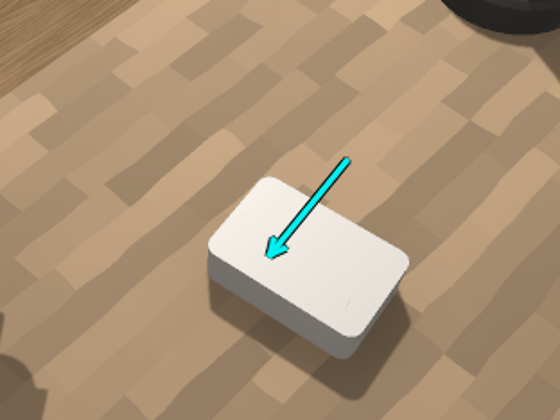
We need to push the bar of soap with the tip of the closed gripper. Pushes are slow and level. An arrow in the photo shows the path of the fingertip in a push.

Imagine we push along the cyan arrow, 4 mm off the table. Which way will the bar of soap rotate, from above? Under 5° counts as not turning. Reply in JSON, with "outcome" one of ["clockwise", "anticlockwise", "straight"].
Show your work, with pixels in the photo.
The push goes from (346, 160) to (270, 254).
In the photo, it goes mostly down.
The center of mass is at (304, 265). Projected to the push's height, it's at (302, 273).
The push's line passes left of the center of mass.
Pushing down, left of the center of mass, turns it counterclockwise.
Answer: {"outcome": "anticlockwise"}
